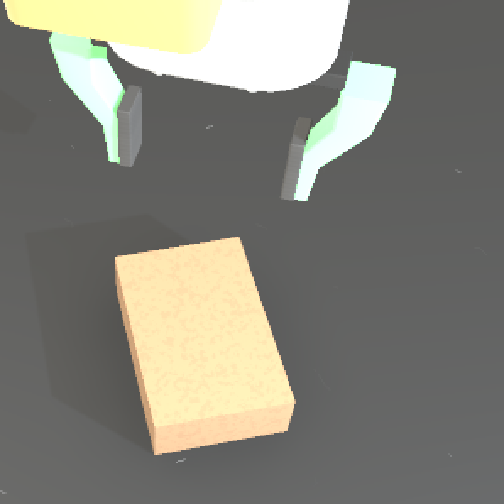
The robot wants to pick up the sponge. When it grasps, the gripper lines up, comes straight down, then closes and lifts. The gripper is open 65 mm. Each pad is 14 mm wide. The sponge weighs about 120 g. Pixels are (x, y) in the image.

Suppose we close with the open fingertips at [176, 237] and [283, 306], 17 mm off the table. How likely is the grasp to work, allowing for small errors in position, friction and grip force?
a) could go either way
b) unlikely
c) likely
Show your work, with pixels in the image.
Way in: clear.
The fingers overlap it by 9 mm from their tips.
They meet a corner or a slope.
That's too steep for friction to hold.
Answer: b
